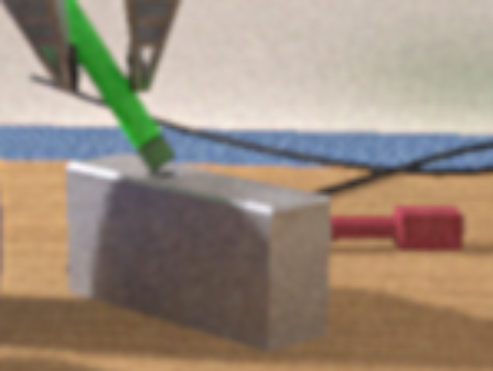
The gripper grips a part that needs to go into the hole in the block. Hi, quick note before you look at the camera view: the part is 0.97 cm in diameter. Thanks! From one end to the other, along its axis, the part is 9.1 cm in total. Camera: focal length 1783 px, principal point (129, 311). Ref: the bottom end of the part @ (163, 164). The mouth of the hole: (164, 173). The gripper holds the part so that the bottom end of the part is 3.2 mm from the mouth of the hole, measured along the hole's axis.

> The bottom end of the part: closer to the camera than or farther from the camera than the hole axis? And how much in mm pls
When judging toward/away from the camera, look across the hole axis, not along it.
Can't tell exactly from this view: probably between 15.0 mm closer and 6.0 mm farther. A closer look or another angle would help.

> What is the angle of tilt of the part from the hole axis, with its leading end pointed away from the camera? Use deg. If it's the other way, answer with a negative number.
-5
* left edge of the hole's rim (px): (146, 173)
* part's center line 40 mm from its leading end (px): (91, 52)
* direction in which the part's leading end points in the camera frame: [0.54, 0.82, 0.16]
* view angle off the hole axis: 78°
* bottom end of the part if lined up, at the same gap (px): (164, 163)
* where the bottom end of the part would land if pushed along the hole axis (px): (163, 175)
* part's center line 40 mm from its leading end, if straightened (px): (164, 31)
